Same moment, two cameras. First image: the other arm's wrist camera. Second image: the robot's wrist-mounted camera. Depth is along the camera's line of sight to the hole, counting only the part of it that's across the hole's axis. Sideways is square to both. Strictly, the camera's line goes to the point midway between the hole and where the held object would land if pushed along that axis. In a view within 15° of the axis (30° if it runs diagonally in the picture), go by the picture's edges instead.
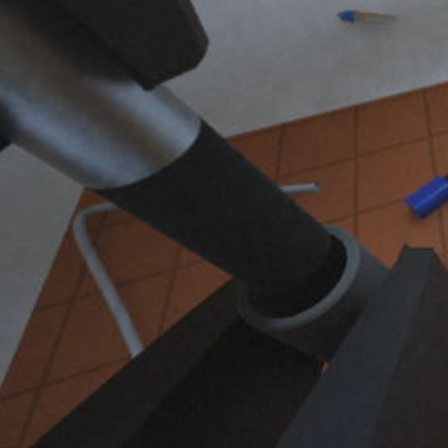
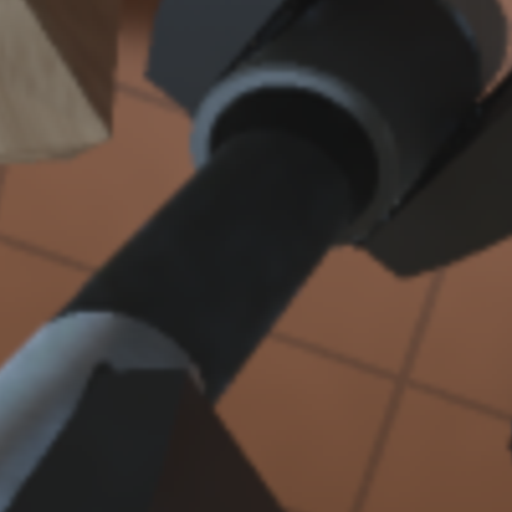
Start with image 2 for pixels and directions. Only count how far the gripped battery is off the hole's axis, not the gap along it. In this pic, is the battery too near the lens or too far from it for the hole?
Too far
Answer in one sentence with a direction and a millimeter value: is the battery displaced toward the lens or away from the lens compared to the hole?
It is displaced 2 mm away from the lens.
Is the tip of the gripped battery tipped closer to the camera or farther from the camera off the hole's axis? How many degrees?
closer, 2 degrees
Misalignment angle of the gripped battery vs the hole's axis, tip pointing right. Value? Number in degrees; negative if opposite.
-2
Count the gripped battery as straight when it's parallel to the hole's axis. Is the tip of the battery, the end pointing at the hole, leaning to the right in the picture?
No
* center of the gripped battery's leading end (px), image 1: (291, 257)
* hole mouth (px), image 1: (298, 273)
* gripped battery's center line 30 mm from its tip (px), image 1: (78, 99)
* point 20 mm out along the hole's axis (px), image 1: (182, 193)
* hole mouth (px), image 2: (293, 162)
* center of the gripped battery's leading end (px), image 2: (281, 191)
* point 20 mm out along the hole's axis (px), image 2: (157, 300)
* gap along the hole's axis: 1 mm
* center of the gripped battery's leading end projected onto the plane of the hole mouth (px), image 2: (289, 182)
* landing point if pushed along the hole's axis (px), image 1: (297, 262)
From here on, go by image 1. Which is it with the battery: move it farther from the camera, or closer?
Move it closer to the camera, 1 mm.
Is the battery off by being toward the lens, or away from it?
Away from the lens, 1 mm.
